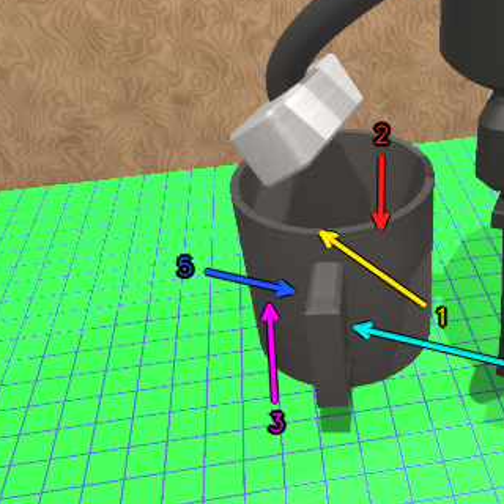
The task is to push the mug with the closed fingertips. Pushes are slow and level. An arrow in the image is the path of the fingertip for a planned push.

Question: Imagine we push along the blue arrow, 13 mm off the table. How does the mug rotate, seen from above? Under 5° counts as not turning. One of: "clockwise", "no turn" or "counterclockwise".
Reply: no turn
